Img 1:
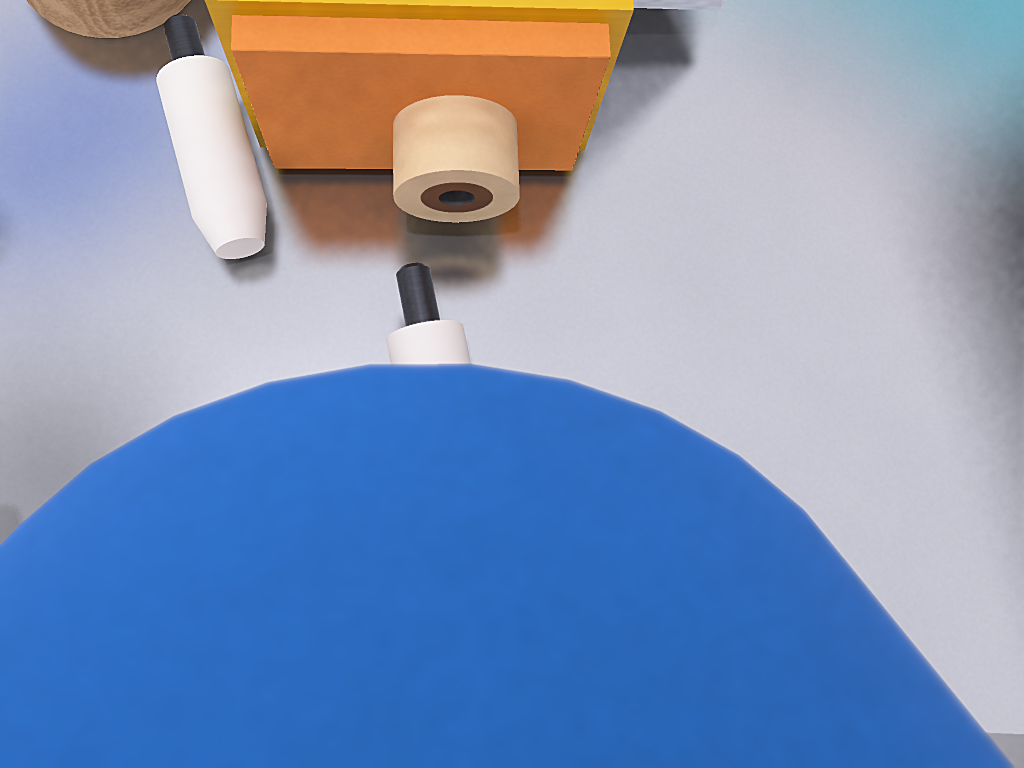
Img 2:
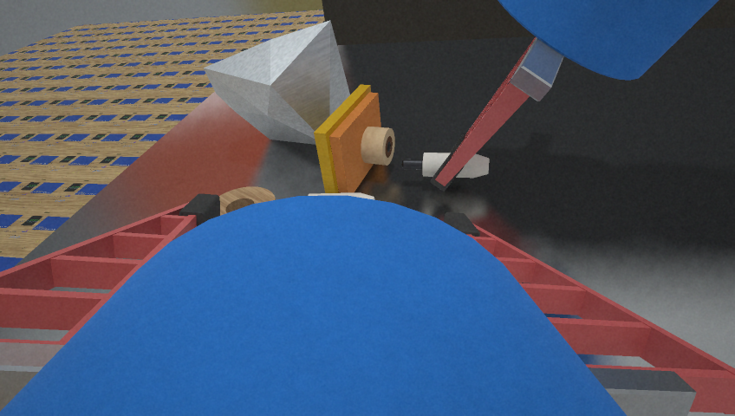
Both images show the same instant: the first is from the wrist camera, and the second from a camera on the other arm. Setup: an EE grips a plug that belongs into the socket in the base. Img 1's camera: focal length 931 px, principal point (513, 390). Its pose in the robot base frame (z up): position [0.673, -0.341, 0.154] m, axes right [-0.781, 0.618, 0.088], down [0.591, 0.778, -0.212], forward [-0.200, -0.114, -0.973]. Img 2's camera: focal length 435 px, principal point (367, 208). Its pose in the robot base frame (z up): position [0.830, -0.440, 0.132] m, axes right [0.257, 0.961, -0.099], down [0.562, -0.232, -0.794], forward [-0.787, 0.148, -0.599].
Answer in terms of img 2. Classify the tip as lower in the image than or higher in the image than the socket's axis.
Lower
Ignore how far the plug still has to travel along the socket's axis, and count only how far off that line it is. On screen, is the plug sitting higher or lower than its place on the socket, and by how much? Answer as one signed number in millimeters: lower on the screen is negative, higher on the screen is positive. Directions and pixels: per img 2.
-8.1 mm
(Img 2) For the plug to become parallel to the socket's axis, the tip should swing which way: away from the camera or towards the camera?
Away
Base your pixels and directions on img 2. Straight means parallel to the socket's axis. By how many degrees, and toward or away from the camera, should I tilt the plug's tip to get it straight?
9 degrees, away from the camera.
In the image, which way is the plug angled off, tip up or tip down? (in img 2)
Tip down
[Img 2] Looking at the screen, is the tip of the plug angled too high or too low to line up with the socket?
Too low
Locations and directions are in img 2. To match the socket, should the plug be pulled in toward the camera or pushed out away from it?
Pushed out
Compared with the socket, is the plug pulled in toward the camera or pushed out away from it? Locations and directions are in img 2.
Pulled in
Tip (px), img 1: (412, 267)
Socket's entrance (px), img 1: (456, 197)
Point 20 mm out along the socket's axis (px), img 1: (459, 320)
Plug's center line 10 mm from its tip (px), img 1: (423, 326)
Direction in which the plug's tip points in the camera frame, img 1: [-0.20, -0.96, 0.19]
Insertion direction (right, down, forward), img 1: [-0.03, -0.98, 0.21]
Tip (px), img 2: (402, 163)
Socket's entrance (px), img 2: (388, 146)
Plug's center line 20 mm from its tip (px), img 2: (441, 164)
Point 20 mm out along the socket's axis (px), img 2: (425, 150)
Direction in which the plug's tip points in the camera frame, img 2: [-0.98, -0.05, 0.22]
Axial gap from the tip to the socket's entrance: 9.6 mm
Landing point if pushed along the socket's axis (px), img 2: (385, 161)
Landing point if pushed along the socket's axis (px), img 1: (411, 210)
